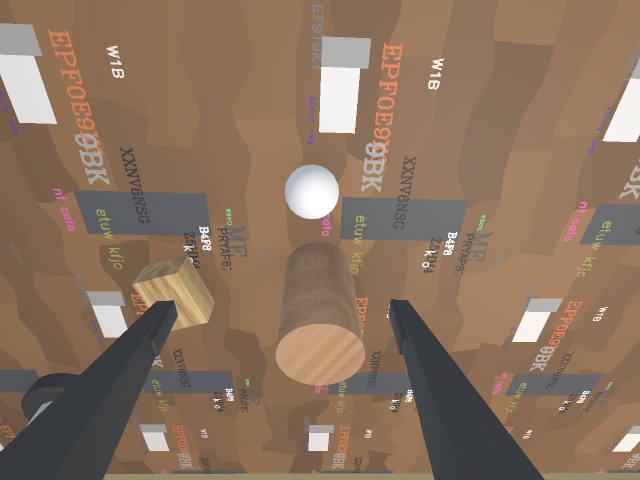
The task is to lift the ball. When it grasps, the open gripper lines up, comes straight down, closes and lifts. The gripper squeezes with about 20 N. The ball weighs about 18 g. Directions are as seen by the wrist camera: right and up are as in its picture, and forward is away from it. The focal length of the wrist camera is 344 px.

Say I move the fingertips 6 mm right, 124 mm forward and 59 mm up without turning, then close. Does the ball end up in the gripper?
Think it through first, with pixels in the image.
Open fingertips: (259, 188) and (362, 188)
Their height above the table: 23 mm
Way in: clear.
The fingers overlap it by 16 mm from their tips.
Width at the pads: 36 mm
Once gripped, the pads press on it about 15° from head-on.
Weight: about 18 g
Center of mass: (311, 192), 5 mm horizontally from the middle of where it's gripped
The pads can hold that.
Answer: Yes

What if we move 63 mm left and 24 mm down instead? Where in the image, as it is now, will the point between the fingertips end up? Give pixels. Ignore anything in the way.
(99, 377)

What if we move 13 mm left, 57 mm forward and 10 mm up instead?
(269, 264)
